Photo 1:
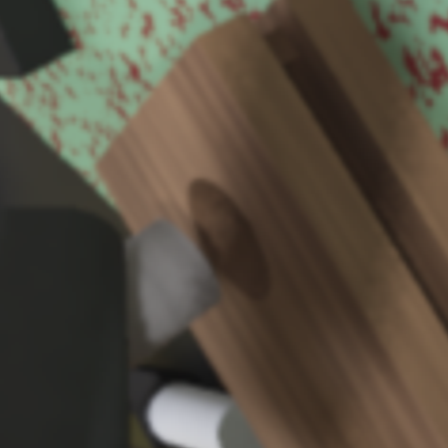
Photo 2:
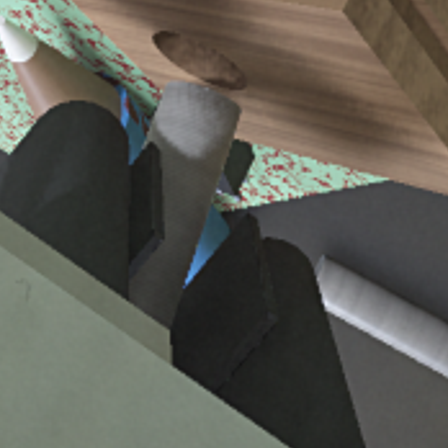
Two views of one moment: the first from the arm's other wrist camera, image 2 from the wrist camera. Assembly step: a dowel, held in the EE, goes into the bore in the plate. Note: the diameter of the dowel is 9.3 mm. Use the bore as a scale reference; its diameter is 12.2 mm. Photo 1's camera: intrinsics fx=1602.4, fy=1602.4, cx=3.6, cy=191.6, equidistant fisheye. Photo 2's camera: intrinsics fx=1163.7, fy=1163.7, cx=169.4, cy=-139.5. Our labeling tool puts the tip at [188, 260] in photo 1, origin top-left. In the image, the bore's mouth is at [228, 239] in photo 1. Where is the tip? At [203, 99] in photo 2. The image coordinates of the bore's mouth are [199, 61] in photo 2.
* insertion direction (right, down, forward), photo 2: [0.46, -0.77, 0.44]
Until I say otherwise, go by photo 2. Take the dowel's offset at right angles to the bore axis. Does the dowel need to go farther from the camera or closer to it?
Closer to the camera, by 3.2 mm.
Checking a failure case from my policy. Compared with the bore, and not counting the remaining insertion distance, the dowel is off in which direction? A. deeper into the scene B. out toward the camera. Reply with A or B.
A
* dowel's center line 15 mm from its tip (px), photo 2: [159, 224]
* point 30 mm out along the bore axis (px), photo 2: [70, 307]
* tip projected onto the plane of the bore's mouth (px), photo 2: [213, 78]
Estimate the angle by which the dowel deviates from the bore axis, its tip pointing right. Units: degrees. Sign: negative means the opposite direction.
-8
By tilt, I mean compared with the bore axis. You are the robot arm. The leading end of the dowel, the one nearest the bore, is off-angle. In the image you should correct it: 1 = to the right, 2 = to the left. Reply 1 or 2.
1
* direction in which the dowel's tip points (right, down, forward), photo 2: [0.33, -0.82, 0.46]
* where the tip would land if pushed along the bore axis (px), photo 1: [213, 245]
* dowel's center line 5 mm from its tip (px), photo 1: [144, 293]
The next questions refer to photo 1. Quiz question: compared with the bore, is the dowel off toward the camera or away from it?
Away from it
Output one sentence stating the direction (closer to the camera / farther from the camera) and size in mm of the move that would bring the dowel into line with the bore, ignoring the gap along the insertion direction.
Move it 4.0 mm closer to the camera.
